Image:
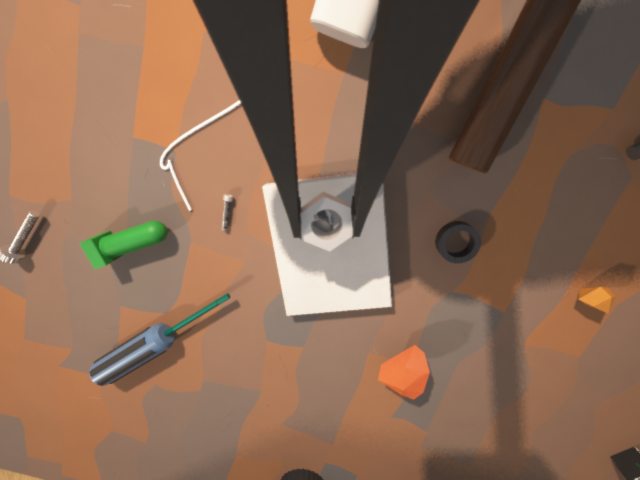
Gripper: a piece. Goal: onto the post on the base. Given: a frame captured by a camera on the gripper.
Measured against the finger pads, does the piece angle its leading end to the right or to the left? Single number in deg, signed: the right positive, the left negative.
0

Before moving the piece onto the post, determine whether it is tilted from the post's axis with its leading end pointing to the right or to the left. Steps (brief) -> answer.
Leading end at (325, 217)
10 mm back along its center line: (326, 222)
If it were straight, that would be at (325, 222)
The difference has a component of 1.5 px to the right
At about 1.91 px/mm, that's 1.5 / 1.91 = 0.8 mm
Its back end leans asin(0.8 / 10) = 5° that way, so its leading end points to the left
Answer: left

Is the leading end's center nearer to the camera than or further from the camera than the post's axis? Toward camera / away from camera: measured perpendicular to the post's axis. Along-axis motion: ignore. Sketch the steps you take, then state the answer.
Leading end at (325, 217), post at (319, 232)
Gap along the axis ≈ 2.5 mm
Pushed straight on, it lands at (326, 216)
Its miss has a component of 16.6 px nearer to the camera
Scale that way ≈ 1.7 px/mm
Offset = 16.6 / 1.7 = 9.8 mm
Answer: nearer
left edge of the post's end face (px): (306, 230)
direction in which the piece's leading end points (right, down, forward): [-0.02, -0.33, 0.94]
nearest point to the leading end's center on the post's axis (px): (319, 233)
